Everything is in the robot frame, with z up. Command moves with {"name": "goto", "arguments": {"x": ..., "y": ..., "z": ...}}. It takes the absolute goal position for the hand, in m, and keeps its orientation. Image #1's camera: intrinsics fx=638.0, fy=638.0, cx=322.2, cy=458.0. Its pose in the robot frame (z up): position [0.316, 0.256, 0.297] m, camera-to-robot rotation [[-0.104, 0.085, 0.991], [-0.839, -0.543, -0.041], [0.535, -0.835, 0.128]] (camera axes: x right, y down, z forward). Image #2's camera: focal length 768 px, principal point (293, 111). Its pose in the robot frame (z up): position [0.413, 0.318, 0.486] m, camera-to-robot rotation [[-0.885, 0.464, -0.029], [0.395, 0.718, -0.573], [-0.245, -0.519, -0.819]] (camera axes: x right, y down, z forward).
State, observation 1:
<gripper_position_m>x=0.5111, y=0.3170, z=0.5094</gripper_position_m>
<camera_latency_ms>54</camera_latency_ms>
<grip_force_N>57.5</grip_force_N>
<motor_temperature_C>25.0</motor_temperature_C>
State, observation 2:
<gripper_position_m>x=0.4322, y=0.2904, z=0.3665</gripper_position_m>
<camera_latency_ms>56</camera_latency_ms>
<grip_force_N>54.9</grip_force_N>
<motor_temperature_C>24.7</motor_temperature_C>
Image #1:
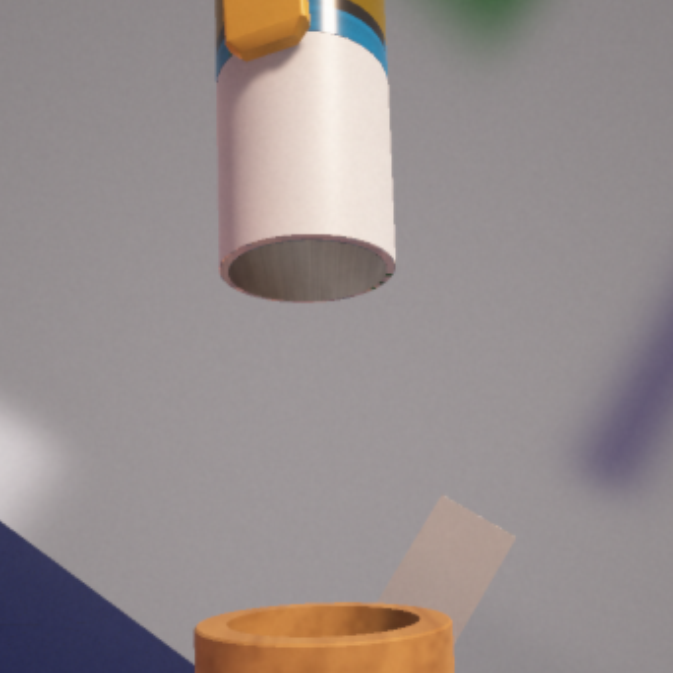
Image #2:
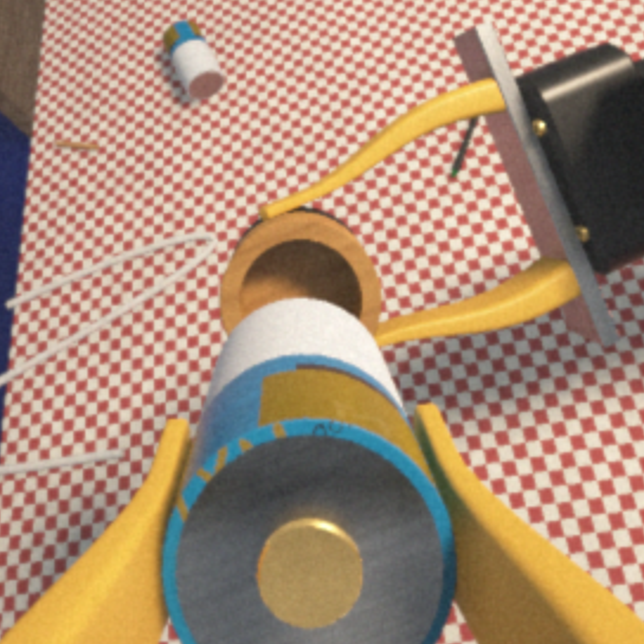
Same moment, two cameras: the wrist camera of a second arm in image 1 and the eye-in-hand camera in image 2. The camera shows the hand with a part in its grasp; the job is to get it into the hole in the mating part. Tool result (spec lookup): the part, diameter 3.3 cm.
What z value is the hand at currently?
0.3665
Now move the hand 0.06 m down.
{"name": "goto", "arguments": {"x": 0.4322, "y": 0.2904, "z": 0.3065}}
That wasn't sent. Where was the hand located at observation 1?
x=0.5111, y=0.3170, z=0.5094
